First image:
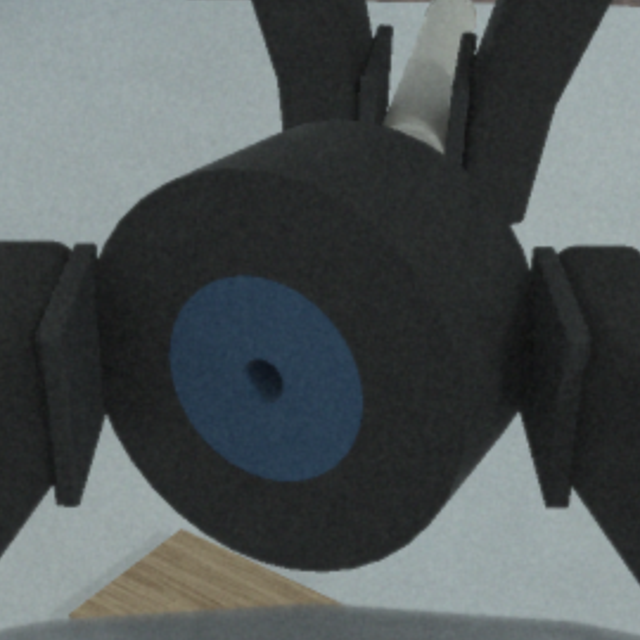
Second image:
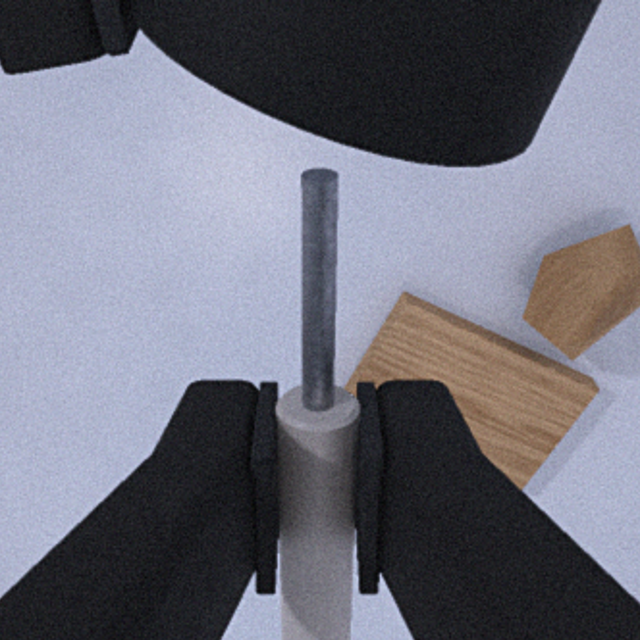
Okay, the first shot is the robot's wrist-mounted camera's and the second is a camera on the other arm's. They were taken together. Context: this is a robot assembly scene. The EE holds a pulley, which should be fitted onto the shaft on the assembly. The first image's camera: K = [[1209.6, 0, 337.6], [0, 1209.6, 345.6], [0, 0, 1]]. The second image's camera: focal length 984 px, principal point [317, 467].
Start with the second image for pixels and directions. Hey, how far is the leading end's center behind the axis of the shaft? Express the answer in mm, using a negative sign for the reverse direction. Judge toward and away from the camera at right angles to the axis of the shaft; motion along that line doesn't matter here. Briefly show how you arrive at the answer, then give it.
The second image: leading end at [332, 61], shaft at [319, 175]
The first image: leading end at [360, 305], shaft at [384, 236]
Let g be the gap along the axis, d the offset away from the second image's camera, and s the offset to the right in the second image
s ≈ 1.0 mm
In the second image it looks 10.4 mm out along the axis: 0.93 g + 0.37 d = 10.4
In the first image it looks 8.0 mm out along the axis: 0.39 g + 0.9 d + 0.17 s = 8.0
Solving: g = 9.3 mm, d = 4.7 mm
Answer: 4.7
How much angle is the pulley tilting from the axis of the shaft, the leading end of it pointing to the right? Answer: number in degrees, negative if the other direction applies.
-18
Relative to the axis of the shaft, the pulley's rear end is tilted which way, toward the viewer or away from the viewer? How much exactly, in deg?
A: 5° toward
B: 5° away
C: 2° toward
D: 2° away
C
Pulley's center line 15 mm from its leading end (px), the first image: [294, 356]
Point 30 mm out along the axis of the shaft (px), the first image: [346, 358]
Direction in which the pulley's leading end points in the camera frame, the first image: [0.45, -0.36, 0.82]
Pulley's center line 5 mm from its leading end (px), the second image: [350, 9]
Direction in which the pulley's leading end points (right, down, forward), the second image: [-0.32, 0.72, 0.61]
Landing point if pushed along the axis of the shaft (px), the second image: [330, 158]
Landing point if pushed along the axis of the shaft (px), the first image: [371, 271]
